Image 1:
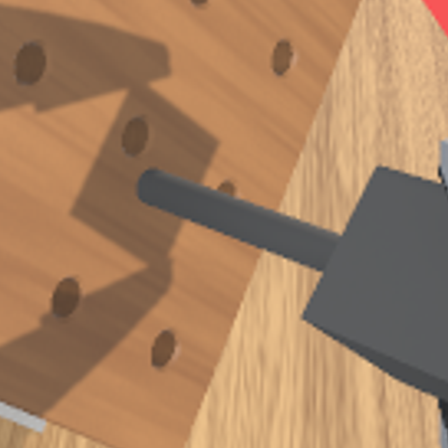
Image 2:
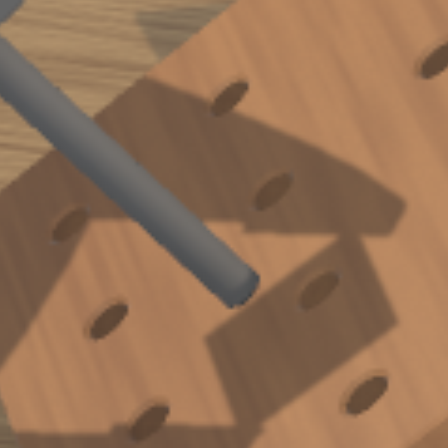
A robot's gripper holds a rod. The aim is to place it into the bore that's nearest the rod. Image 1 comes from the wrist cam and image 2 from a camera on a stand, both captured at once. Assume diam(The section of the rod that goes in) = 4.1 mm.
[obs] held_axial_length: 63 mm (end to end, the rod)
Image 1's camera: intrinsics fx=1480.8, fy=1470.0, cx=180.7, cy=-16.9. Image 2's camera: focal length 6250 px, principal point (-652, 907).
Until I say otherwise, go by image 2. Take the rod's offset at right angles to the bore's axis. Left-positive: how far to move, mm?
-5.0 mm
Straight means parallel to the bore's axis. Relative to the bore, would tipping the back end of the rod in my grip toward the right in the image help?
Yes
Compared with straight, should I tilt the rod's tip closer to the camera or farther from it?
Farther from the camera.
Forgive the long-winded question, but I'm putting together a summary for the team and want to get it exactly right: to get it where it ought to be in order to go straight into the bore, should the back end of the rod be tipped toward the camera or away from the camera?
Toward
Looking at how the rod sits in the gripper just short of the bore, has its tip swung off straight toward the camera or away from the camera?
Its tip has swung 11° toward the camera.
